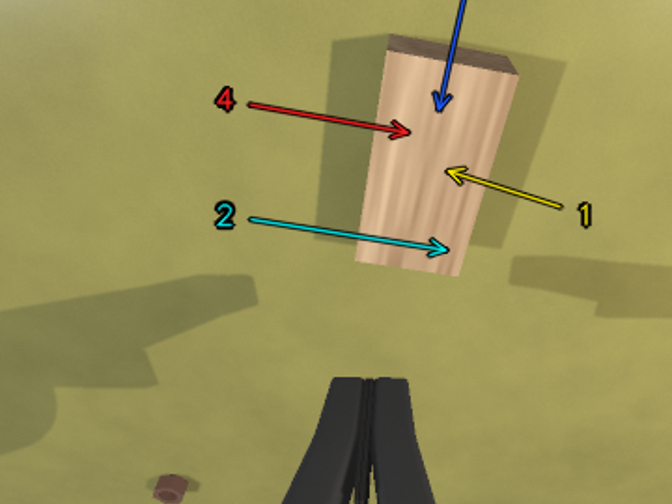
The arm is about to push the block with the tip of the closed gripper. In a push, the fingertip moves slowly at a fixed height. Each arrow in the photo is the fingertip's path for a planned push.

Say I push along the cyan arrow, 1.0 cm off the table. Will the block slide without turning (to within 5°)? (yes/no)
no
